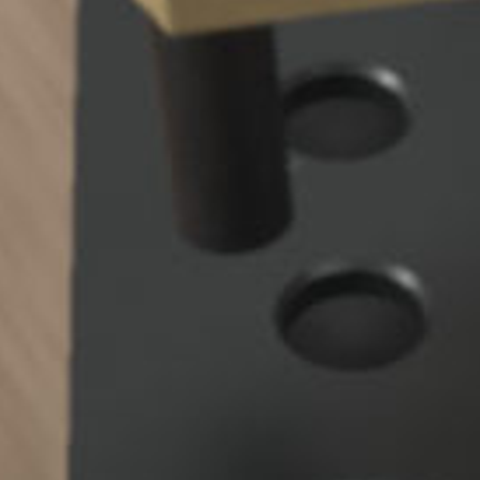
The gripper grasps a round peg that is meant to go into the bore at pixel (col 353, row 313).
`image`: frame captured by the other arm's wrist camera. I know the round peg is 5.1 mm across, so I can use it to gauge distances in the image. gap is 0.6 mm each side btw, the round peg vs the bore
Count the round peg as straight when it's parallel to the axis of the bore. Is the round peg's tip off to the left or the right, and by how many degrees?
The right, 2°
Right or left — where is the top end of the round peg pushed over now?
It is pushed over to the left.
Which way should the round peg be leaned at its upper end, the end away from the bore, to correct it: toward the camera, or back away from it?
Toward the camera
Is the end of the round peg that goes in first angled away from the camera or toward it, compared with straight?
toward
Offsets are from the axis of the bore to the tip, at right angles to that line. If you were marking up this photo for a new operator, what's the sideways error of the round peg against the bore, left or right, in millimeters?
Left, 4.9 mm
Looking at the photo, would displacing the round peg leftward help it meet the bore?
No
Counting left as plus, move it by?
-4.9 mm
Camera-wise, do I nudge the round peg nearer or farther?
farther
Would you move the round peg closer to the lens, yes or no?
No
